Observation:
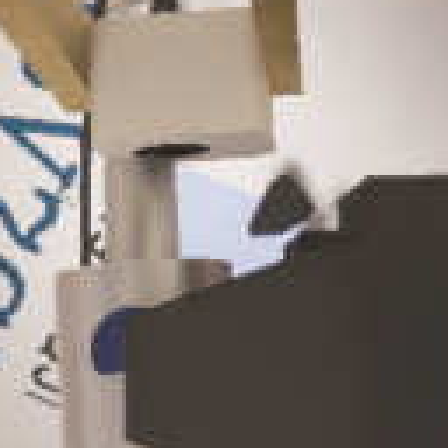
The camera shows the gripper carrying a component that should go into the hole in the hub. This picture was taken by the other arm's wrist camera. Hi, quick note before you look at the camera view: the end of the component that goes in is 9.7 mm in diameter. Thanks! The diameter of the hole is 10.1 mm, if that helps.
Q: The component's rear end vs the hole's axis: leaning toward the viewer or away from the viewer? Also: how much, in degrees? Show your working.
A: If it were straight, the component would be seen about 79° from end-on
It's seen about 79° from end-on
Its rear end leans 79 - 79 = 0°
=> 0°
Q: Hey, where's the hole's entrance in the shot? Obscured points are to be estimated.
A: x=171, y=151
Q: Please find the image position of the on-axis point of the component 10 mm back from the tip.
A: x=142, y=236
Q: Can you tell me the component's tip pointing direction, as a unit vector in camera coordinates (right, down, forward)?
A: [-0.09, -0.96, 0.27]
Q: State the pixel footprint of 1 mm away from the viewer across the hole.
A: 1.5
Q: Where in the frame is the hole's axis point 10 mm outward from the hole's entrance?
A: x=175, y=227
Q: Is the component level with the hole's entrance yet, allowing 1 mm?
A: Yes
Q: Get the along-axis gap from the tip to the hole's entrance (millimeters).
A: 0.1 mm
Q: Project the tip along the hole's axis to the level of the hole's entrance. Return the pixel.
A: x=139, y=160
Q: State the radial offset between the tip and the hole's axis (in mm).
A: 7.0 mm
